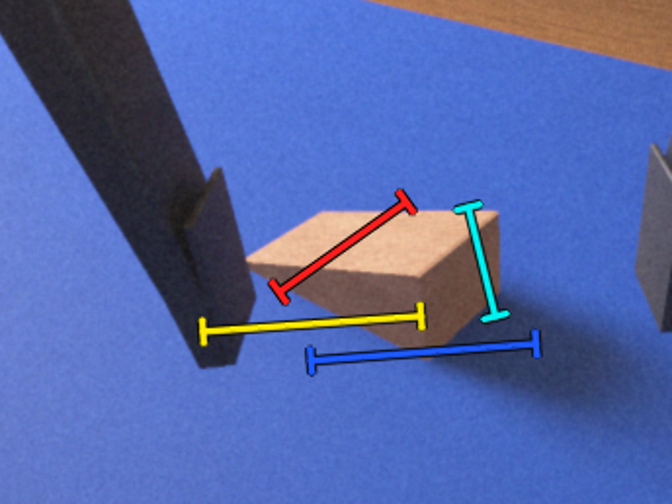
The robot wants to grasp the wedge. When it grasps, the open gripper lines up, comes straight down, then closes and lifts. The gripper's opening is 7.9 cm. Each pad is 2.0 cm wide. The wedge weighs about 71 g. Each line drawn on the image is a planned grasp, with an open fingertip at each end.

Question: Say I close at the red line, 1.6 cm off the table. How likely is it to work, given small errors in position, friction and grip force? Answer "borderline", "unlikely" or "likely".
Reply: likely
